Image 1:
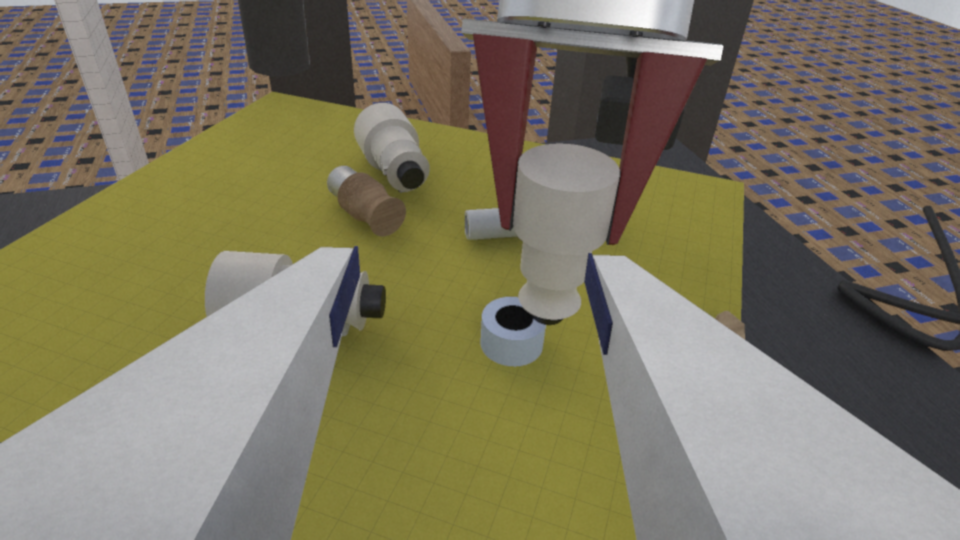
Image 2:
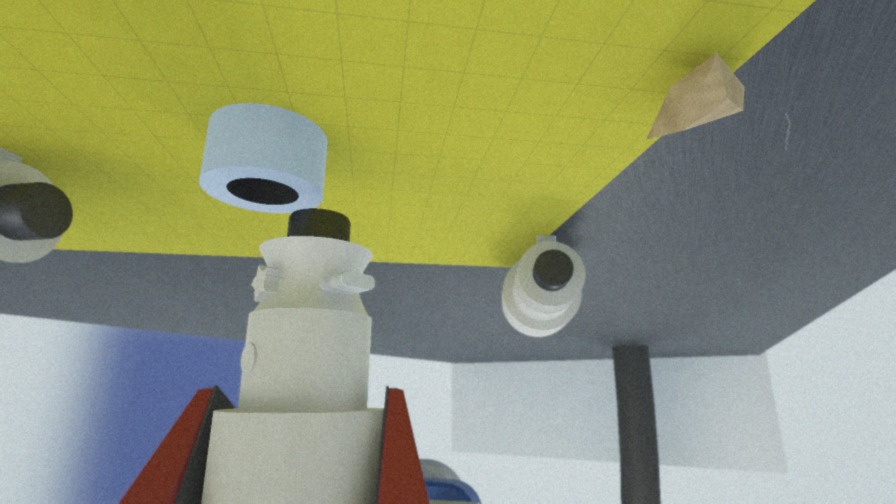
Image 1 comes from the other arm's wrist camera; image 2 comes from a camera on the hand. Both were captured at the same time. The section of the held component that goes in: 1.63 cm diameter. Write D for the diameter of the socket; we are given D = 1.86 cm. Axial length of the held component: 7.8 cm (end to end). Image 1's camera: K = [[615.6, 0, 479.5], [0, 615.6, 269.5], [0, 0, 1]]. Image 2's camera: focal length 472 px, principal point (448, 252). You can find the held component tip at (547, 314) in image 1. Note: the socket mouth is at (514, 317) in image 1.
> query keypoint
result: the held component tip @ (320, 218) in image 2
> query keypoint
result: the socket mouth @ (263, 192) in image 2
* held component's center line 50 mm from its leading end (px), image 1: (560, 225)
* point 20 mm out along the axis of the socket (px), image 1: (517, 285)
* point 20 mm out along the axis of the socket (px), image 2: (254, 263)
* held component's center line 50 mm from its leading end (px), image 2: (304, 413)
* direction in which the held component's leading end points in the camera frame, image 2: [0.00, -0.96, 0.28]
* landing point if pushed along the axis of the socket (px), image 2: (322, 194)
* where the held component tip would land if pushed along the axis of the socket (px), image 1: (545, 325)
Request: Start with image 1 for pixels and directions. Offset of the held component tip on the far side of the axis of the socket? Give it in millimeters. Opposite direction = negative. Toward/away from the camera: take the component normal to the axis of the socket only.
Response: -2
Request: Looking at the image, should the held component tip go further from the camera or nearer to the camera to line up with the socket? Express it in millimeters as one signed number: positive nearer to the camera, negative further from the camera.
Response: -2
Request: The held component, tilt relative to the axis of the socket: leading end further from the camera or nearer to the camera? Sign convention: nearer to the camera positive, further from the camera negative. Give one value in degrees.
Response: 0
